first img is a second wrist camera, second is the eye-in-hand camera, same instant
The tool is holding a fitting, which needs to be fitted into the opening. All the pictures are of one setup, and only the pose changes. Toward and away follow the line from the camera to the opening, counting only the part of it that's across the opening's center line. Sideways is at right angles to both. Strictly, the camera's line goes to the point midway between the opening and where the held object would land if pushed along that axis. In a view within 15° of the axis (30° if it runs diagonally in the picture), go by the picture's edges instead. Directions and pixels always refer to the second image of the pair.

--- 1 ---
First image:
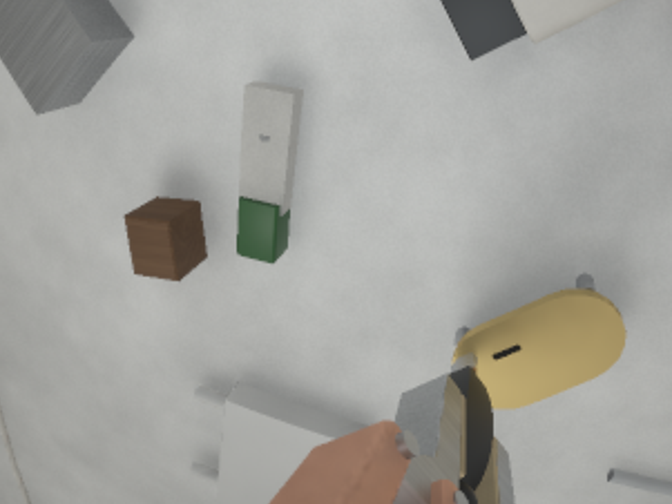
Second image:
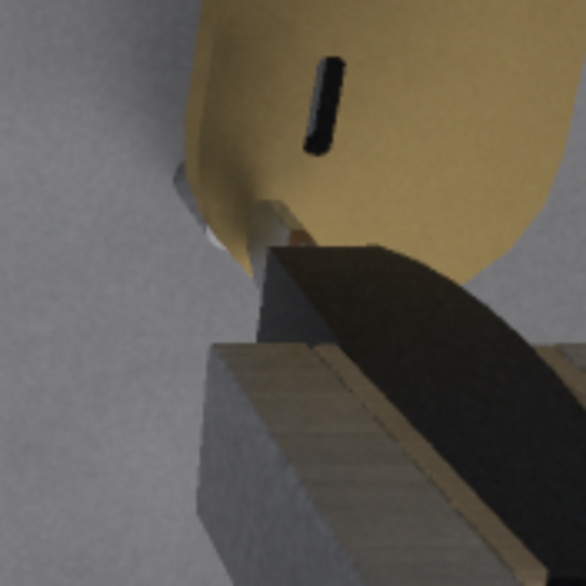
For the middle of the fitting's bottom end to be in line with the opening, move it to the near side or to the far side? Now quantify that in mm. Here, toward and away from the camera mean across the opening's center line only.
4.5 mm to the near side

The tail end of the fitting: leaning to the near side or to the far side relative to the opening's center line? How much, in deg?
1.4 deg to the far side

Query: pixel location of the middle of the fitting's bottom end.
(255, 225)

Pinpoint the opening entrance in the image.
(324, 106)

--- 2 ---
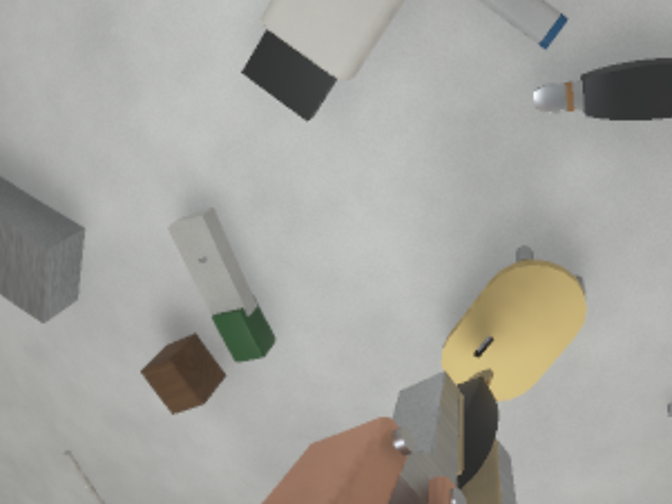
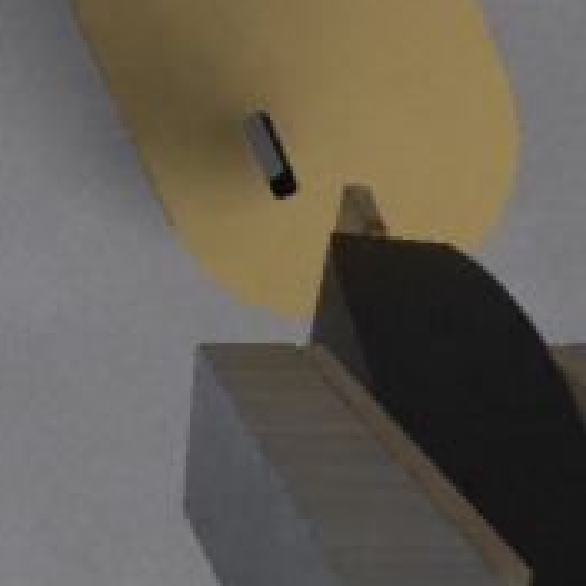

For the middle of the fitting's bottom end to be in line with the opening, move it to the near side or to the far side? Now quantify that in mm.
3.8 mm to the near side

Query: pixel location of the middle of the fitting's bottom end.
(344, 209)

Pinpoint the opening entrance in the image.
(270, 155)
